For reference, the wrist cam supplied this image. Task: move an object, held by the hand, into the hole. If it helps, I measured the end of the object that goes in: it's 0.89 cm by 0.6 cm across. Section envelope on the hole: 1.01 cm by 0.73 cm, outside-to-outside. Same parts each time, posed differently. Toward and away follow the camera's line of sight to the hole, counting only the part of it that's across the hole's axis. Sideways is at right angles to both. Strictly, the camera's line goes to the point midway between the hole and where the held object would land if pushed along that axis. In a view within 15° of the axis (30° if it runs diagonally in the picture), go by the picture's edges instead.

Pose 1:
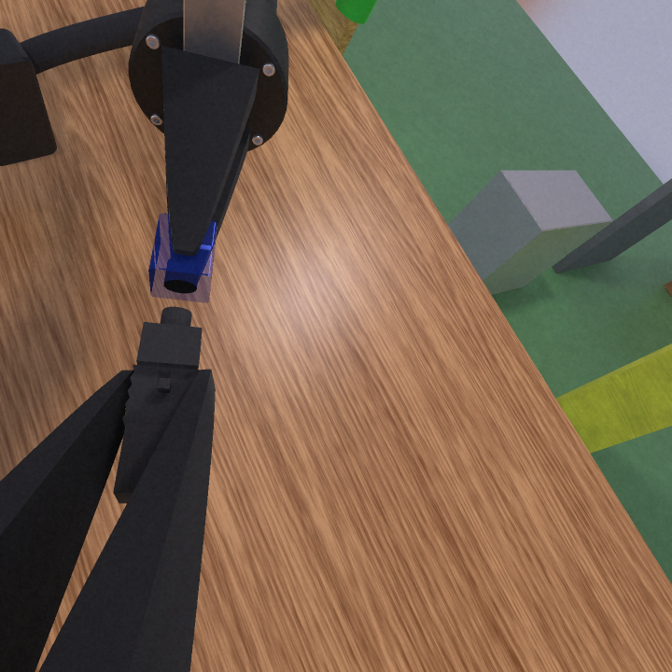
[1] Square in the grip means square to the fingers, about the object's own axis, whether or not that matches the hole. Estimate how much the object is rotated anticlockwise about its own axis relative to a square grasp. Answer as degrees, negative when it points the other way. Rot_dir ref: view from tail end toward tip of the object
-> -16

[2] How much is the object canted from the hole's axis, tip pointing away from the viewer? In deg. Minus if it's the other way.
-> 0
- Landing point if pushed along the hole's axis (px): (180, 287)
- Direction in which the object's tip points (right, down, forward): [-0.04, -0.87, 0.49]

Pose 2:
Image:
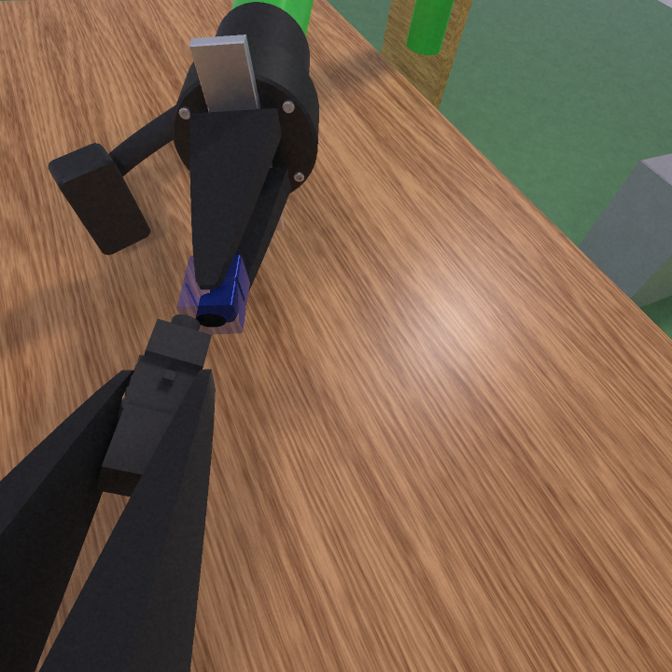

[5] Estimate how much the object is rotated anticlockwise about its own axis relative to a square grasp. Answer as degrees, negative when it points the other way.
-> -25

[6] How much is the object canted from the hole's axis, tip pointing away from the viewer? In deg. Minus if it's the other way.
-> 8
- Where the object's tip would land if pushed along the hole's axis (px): (188, 312)
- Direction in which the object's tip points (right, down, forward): [0.01, -0.72, 0.69]

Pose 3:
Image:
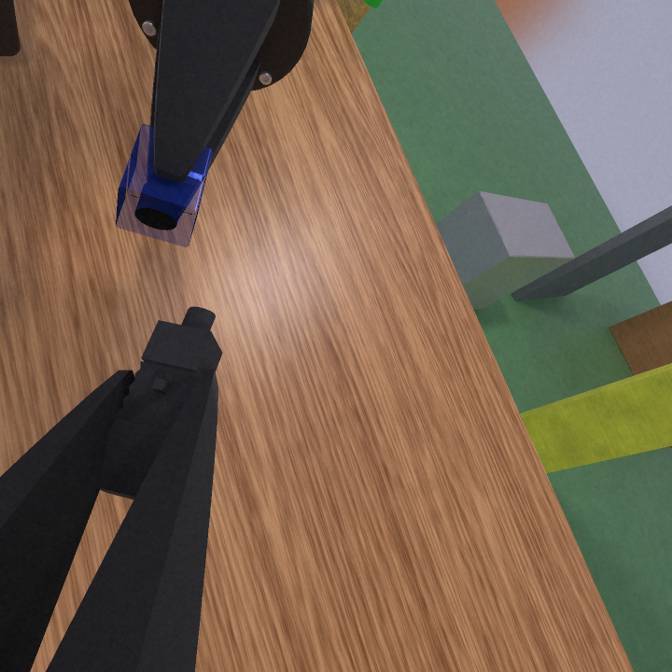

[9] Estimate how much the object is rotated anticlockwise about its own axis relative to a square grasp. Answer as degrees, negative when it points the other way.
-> 0

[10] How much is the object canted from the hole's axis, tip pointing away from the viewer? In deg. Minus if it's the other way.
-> -6
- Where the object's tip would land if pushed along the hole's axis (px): (205, 297)
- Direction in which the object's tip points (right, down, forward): [0.23, -0.87, 0.44]

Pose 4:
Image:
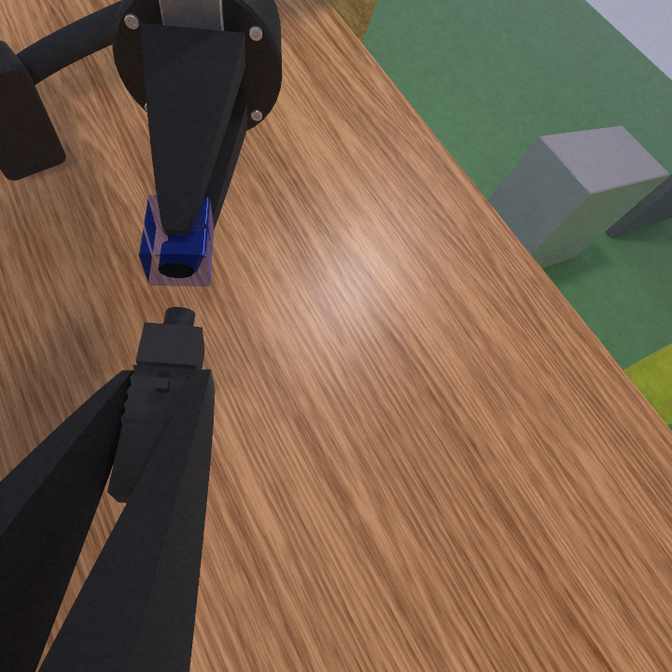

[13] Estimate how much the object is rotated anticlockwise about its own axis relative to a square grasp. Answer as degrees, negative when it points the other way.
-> -11
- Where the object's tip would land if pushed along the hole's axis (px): (182, 292)
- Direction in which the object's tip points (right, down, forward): [0.00, -0.87, 0.50]

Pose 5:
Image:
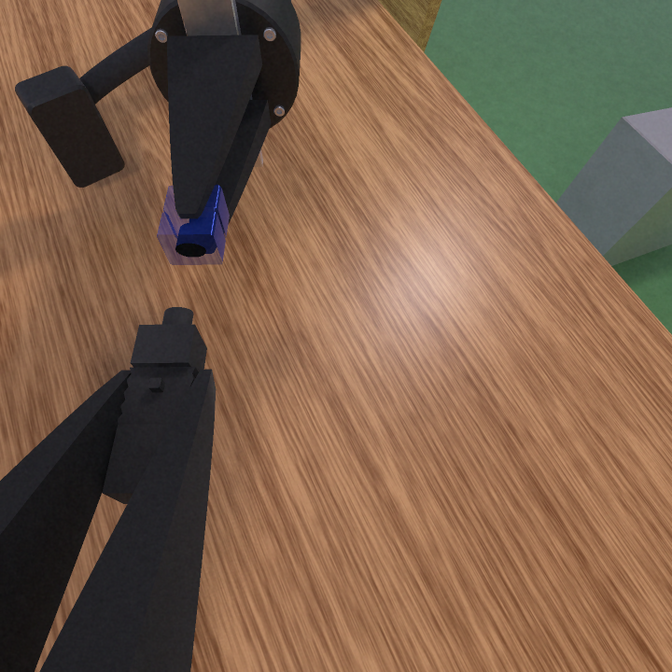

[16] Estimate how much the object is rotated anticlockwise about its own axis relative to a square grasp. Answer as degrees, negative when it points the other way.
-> 0

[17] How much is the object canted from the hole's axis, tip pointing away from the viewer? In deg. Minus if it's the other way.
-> 0
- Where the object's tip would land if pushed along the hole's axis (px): (190, 250)
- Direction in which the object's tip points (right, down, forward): [0.00, -0.87, 0.50]

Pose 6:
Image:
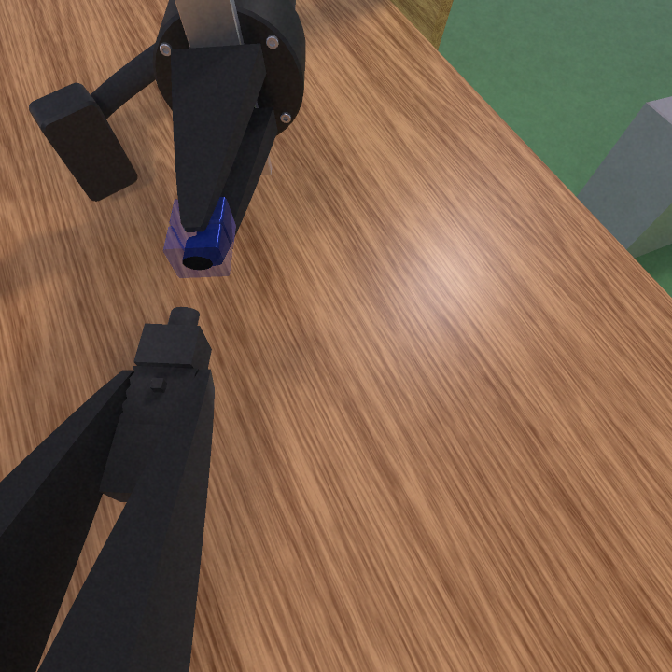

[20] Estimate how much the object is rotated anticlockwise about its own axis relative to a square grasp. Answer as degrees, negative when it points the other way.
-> 0

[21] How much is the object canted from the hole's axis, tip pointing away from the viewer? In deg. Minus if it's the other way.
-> -1
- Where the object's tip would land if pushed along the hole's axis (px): (195, 258)
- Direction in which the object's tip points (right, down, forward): [0.05, -0.87, 0.49]

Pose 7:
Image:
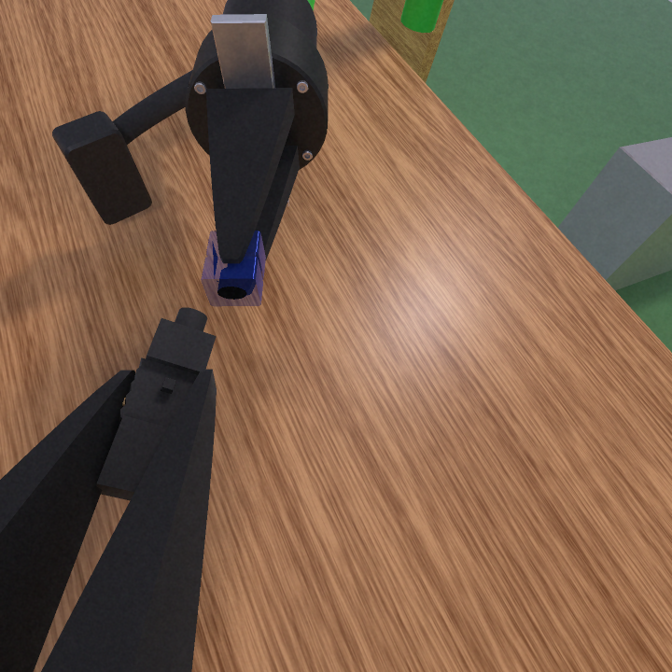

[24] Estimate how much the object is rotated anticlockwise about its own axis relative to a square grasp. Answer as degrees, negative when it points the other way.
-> -25

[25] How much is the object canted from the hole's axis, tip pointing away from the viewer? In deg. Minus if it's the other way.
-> -3
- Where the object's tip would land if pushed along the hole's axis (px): (201, 272)
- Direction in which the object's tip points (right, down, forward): [0.14, -0.84, 0.52]
